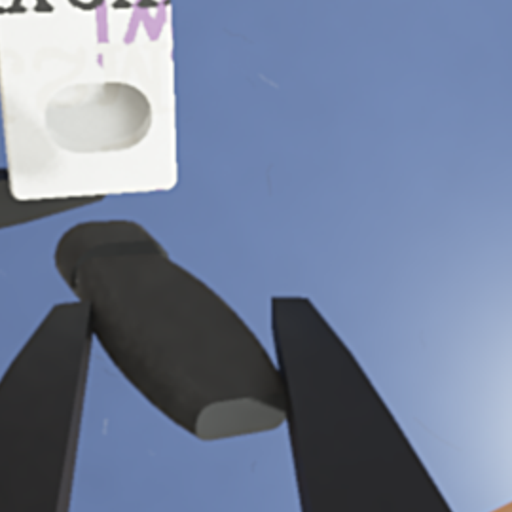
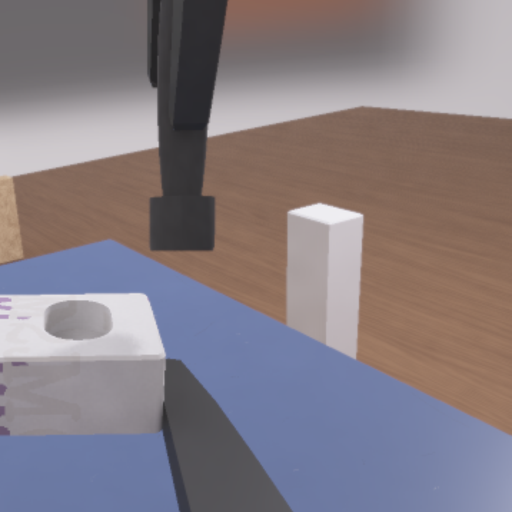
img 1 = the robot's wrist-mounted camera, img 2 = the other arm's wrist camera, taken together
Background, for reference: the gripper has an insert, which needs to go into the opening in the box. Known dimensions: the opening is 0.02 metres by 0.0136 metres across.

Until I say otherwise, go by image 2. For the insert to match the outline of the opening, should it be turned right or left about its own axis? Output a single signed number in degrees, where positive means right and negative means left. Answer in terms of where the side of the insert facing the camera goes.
10

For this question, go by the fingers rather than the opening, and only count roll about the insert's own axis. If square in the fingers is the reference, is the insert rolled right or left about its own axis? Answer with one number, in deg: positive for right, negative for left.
-10

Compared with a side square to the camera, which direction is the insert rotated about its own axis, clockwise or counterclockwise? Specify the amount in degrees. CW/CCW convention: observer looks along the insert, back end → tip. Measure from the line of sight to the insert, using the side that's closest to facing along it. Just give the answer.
1° clockwise

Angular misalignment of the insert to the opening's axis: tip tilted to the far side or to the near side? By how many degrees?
18° to the near side

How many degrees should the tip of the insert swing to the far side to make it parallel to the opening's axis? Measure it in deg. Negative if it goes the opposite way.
18
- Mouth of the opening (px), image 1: (98, 118)
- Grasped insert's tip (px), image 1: (101, 249)
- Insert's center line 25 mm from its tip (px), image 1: (158, 316)
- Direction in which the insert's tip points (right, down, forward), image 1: [-0.45, -0.39, 0.80]
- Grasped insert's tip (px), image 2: (181, 250)
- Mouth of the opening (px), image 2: (77, 318)
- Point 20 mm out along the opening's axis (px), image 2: (77, 221)
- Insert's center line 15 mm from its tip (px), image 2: (182, 170)
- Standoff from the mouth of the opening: 14 mm
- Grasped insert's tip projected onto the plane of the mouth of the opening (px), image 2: (178, 320)
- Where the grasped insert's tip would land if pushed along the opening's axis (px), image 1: (97, 215)
